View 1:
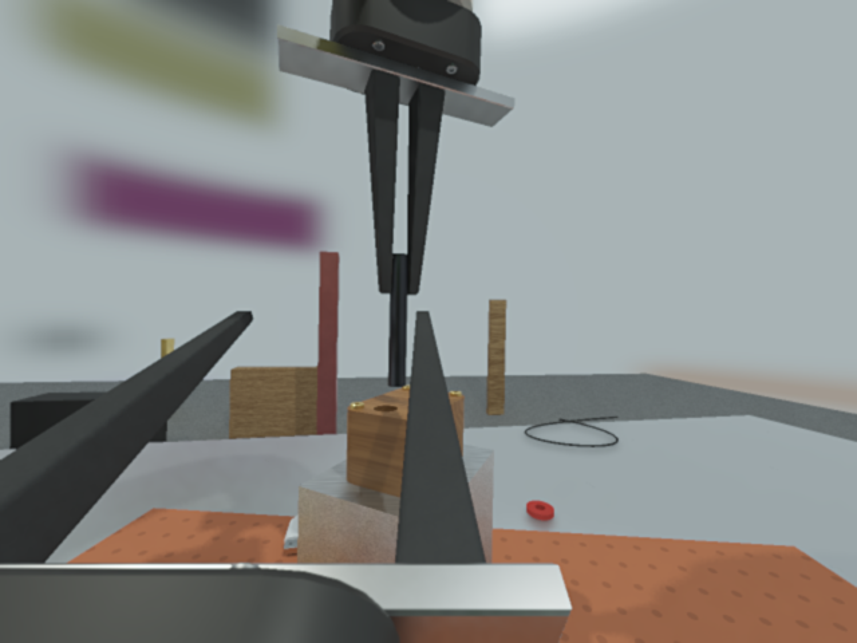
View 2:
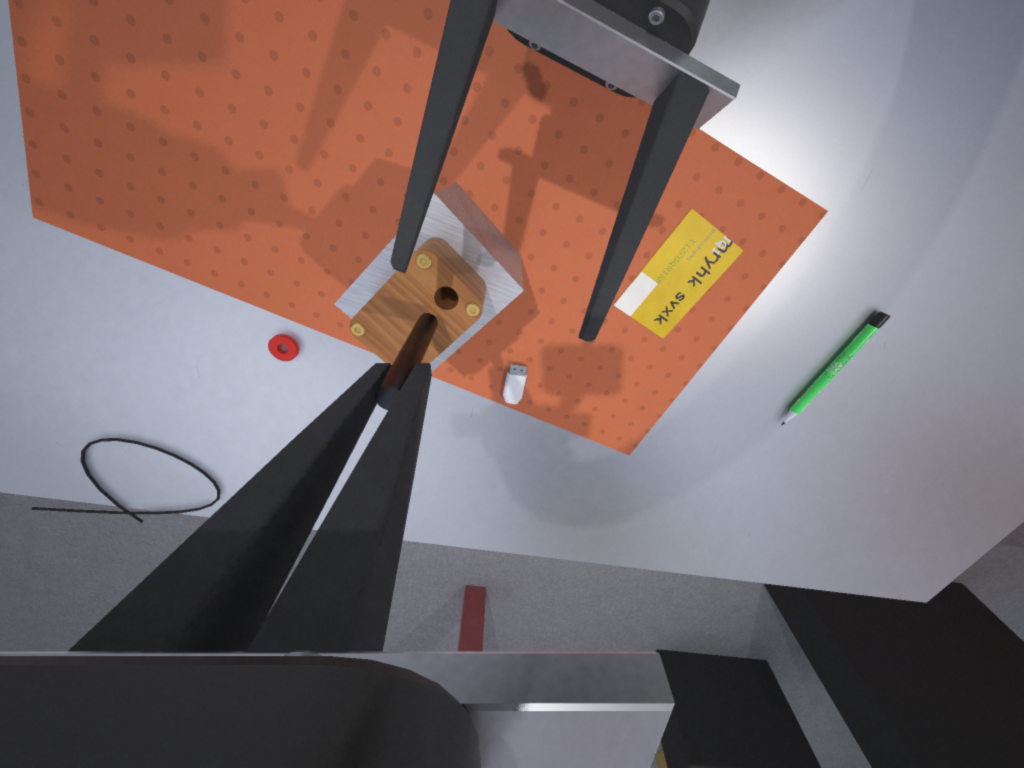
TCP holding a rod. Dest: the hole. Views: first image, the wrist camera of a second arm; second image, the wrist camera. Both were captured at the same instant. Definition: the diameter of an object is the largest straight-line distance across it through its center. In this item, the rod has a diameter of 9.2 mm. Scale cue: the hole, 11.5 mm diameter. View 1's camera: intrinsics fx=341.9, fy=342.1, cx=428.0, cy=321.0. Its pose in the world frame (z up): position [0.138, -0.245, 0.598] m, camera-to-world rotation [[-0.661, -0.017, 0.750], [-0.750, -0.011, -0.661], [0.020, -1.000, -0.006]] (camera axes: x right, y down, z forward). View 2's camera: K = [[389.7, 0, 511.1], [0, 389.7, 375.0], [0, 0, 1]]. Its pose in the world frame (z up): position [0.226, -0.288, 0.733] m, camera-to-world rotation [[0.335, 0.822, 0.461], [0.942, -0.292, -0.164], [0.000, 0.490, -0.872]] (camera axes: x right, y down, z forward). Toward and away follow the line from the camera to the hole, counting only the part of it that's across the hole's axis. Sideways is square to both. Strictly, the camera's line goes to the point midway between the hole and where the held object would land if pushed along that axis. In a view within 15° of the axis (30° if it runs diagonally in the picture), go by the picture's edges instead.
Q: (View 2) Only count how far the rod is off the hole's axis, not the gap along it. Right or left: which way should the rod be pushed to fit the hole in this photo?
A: It should be pushed to the right.
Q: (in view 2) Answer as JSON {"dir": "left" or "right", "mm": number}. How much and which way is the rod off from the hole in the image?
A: {"dir": "left", "mm": 2.7}
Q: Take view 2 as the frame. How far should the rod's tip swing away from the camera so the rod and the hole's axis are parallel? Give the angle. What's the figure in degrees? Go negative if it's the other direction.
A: 0
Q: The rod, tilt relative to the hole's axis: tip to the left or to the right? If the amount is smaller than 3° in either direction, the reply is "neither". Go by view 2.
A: neither
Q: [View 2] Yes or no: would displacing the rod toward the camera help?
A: Yes
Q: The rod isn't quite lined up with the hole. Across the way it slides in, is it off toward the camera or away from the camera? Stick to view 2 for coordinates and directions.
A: away
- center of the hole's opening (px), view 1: [385, 408]
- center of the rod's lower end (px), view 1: [396, 385]
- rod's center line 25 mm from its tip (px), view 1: [397, 335]
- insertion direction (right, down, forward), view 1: [-0.02, 1.00, 0.01]
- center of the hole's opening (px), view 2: [446, 298]
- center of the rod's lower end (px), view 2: [428, 322]
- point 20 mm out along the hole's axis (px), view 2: [439, 313]
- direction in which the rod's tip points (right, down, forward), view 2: [0.00, -0.49, 0.87]
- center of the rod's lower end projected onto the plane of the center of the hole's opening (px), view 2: [431, 315]
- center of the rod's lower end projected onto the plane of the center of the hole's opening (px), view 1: [396, 403]
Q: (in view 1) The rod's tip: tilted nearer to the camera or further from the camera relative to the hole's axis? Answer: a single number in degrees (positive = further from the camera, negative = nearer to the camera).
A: 0
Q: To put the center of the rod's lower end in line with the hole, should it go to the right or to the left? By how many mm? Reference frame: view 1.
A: 5.2 mm left
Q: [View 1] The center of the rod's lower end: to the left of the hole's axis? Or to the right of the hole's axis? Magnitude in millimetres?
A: 5.2 mm right
